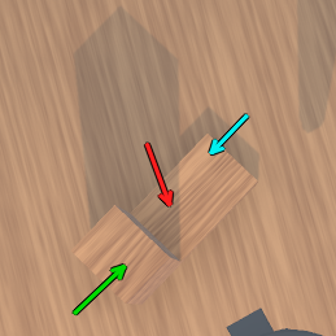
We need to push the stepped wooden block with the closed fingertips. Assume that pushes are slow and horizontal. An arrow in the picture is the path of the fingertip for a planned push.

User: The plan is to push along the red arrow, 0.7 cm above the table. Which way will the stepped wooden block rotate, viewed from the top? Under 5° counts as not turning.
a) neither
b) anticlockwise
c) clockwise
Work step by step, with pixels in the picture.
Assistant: The push goes from (147, 144) to (169, 203).
In the picture, it goes mostly down.
The center of mass is at (145, 242). Projected to the push's height, it's at (149, 244).
The push's line passes right of the center of mass.
Pushing down, right of the center of mass, turns it clockwise.
Answer: c
